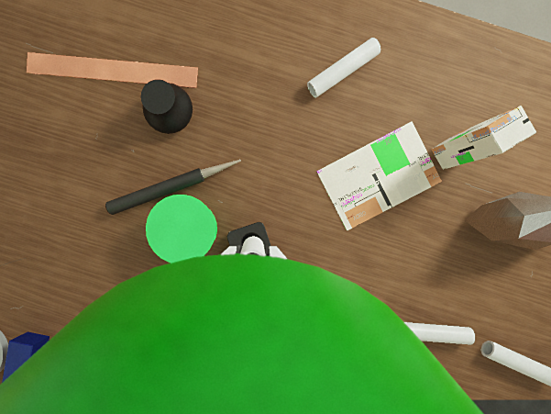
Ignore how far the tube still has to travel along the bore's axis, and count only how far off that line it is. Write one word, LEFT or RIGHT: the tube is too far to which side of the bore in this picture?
RIGHT
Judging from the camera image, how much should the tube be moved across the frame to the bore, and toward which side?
2.2 mm toward the left
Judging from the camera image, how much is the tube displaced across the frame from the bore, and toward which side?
2.2 mm toward the right
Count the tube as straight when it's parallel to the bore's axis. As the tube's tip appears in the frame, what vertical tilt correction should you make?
Tip tilted down
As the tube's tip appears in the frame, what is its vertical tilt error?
Tip tilted up
